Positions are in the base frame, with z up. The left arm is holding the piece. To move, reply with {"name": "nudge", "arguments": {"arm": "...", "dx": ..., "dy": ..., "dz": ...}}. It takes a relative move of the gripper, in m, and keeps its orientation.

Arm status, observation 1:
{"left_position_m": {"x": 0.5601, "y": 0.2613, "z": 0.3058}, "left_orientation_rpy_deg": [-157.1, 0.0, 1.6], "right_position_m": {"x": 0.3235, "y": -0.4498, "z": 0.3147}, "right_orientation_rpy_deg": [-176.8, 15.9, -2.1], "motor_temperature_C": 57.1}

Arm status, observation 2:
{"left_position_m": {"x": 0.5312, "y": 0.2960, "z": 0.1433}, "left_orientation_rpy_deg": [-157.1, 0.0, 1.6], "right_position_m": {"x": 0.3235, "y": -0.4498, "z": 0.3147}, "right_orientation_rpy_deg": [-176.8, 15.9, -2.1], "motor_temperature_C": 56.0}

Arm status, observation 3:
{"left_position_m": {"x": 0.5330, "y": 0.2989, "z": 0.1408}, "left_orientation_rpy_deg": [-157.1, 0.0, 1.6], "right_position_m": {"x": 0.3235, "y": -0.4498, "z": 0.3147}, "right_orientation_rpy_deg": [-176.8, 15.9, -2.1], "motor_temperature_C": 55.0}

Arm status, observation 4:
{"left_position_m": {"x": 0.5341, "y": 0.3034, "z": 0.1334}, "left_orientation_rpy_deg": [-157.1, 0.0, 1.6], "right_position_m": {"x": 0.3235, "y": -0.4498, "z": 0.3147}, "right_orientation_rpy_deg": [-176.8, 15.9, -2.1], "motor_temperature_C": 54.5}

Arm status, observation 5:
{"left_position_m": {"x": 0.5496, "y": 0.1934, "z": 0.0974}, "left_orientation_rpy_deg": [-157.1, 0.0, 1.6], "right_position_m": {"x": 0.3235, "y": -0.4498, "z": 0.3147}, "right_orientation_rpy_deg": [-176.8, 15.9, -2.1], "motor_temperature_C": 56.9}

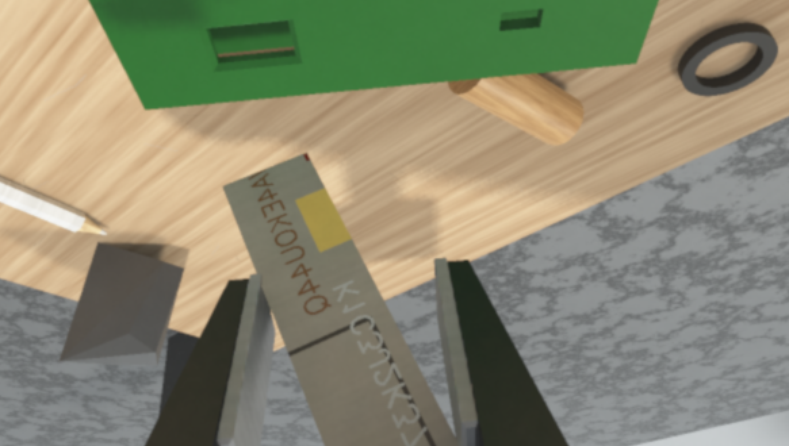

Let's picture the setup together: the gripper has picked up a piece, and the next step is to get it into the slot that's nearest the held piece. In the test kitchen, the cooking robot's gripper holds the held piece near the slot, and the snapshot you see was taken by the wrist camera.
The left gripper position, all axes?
{"x": 0.5496, "y": 0.1934, "z": 0.0974}
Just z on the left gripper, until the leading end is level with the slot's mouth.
{"name": "nudge", "arguments": {"arm": "left", "dx": 0.0000, "dy": 0.0000, "dz": -0.0315}}
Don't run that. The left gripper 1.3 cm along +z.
{"name": "nudge", "arguments": {"arm": "left", "dx": 0.0000, "dy": 0.0000, "dz": 0.0130}}
